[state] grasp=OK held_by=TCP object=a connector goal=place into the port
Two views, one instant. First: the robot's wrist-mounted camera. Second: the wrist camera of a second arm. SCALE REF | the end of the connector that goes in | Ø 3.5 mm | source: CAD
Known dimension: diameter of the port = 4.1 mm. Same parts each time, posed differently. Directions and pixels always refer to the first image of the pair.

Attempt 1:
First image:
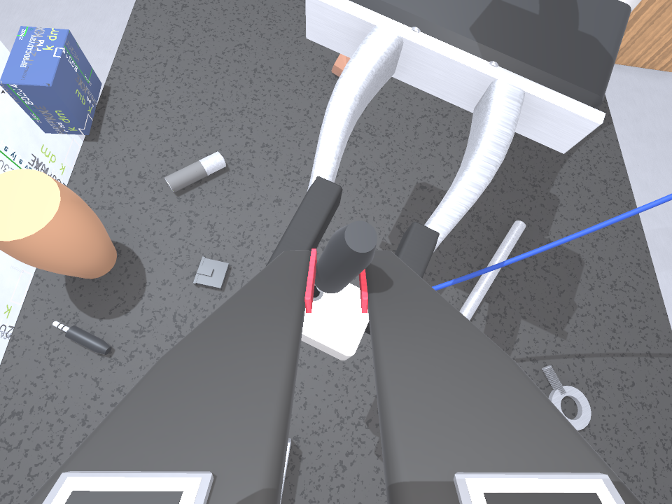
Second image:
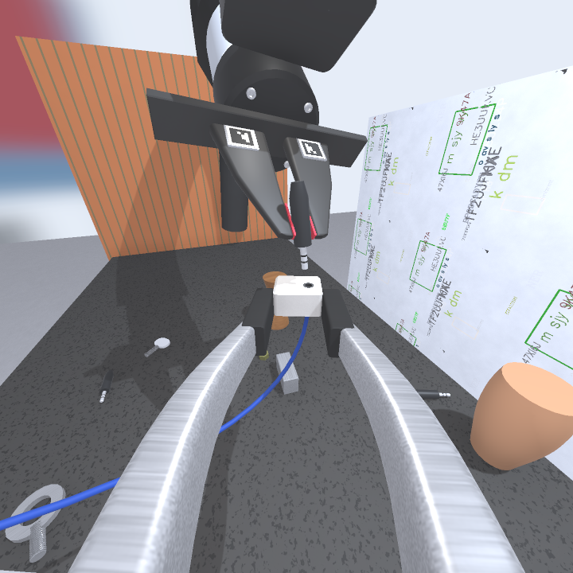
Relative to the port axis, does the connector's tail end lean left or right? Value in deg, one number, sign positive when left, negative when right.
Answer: -5
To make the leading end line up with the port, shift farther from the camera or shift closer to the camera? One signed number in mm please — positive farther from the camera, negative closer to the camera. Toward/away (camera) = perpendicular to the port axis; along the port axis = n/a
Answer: 0.7
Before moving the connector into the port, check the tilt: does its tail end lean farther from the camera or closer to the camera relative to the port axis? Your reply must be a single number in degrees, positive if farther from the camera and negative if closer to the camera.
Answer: -3

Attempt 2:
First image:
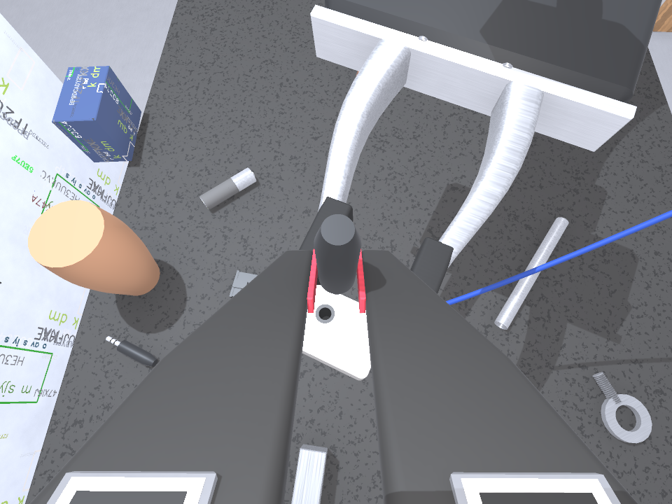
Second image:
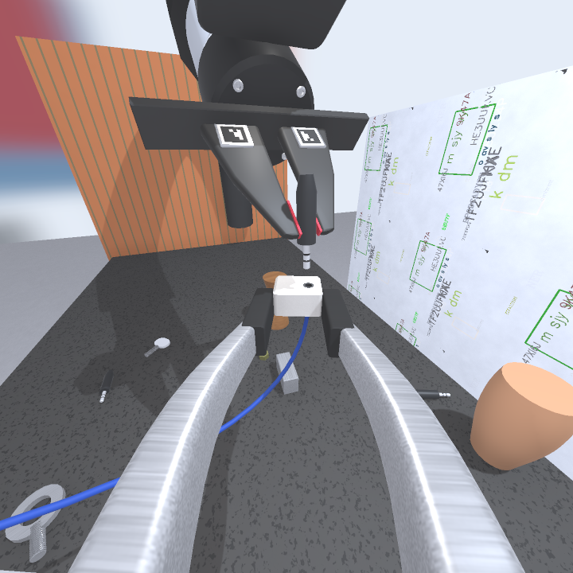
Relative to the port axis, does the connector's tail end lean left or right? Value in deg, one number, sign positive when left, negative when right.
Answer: -1
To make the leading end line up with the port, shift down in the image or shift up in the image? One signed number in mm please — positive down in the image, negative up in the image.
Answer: 4.4
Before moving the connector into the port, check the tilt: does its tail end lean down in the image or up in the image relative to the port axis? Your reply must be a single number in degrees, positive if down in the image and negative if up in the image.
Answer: 2

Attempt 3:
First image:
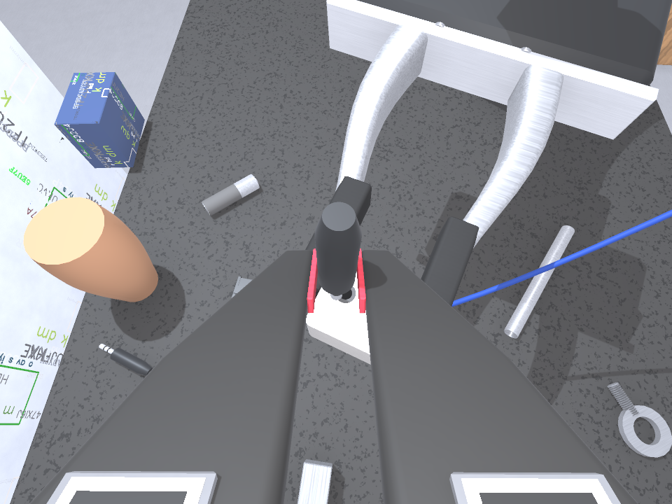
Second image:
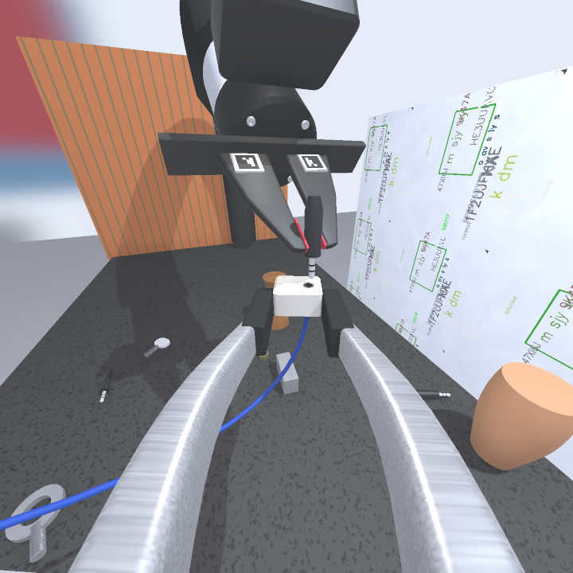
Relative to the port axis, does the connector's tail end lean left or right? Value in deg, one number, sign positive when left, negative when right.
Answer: 0
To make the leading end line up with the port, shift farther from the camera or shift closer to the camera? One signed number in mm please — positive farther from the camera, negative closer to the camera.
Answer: 1.9
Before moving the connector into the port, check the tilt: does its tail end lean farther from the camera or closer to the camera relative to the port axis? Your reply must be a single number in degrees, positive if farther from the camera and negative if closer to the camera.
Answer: 0

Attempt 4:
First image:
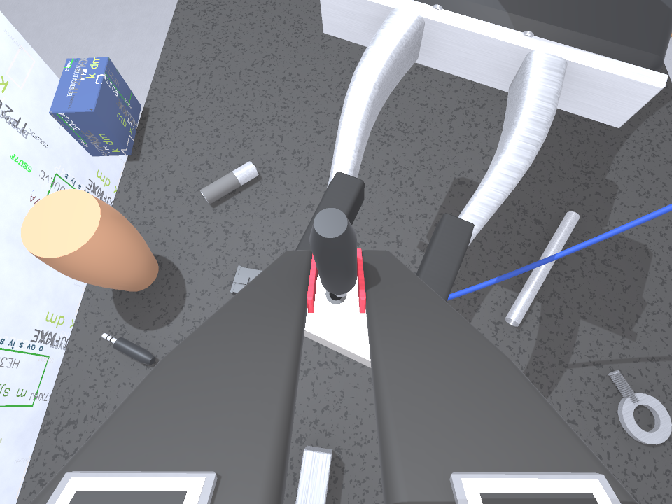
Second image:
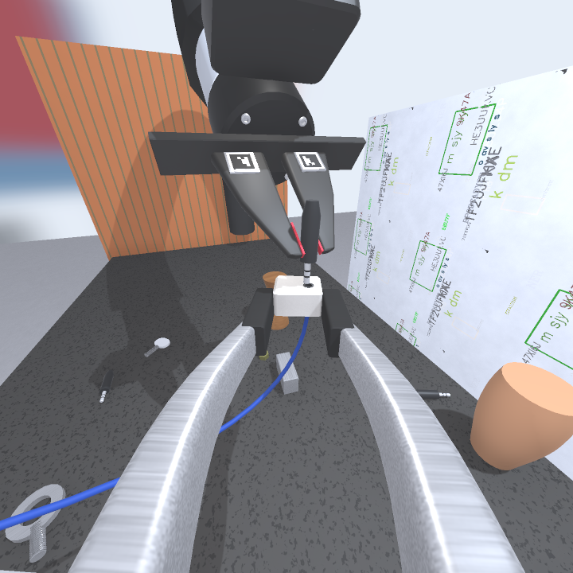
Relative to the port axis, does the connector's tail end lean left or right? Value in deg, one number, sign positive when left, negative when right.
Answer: 2
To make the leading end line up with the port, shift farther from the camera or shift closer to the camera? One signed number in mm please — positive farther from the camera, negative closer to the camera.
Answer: 0.0
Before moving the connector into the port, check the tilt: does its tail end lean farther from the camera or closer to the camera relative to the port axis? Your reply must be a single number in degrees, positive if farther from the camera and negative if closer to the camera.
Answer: 0

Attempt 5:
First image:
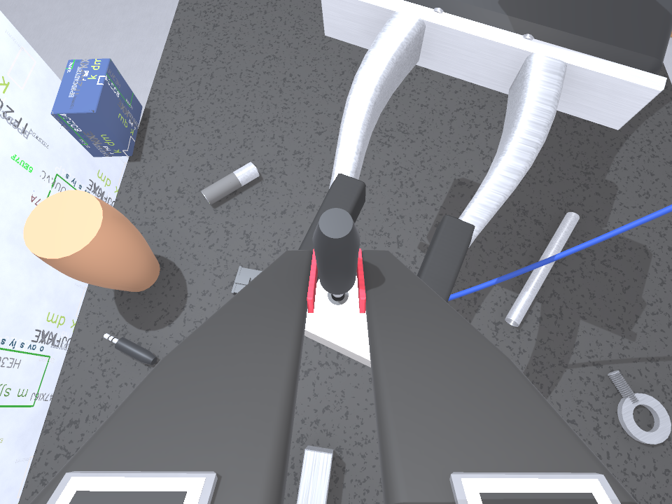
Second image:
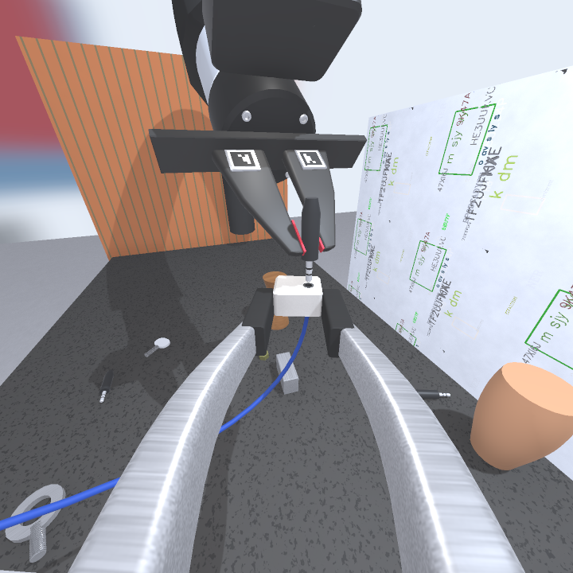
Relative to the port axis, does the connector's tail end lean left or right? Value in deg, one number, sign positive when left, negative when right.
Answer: 0
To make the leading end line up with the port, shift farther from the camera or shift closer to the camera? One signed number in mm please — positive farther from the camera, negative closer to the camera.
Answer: 0.0
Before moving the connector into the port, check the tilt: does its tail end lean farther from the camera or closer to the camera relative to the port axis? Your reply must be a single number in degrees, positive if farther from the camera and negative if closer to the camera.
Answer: 0

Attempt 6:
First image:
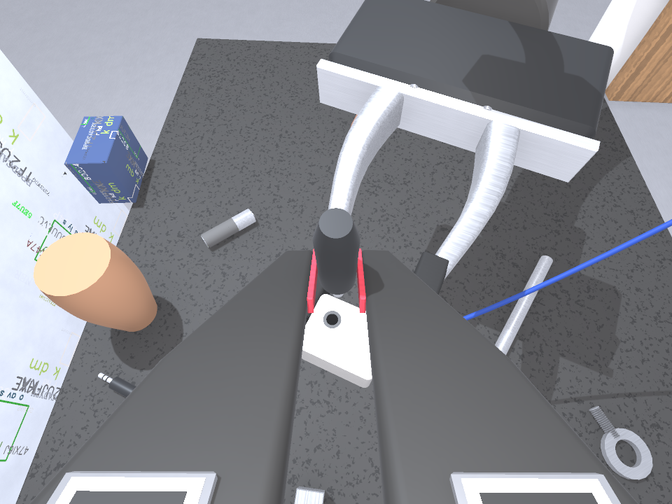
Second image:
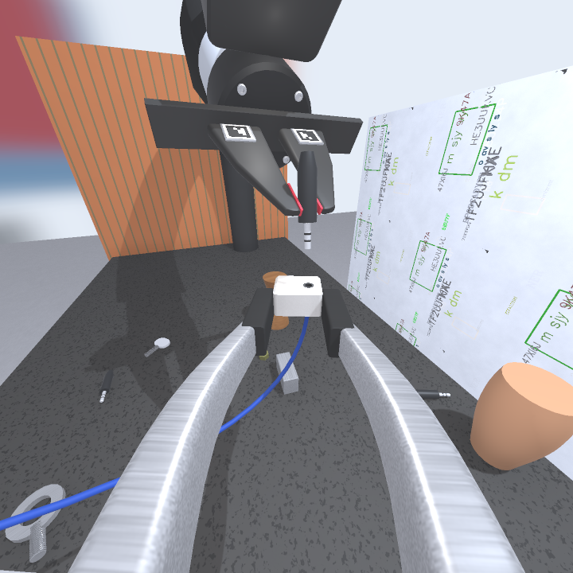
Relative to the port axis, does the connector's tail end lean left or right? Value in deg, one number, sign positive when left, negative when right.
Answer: 1
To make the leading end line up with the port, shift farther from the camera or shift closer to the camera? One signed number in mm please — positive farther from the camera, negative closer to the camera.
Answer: -0.6
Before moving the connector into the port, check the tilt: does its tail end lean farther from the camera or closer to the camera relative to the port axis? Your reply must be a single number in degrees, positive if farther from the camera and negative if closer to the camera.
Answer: -7
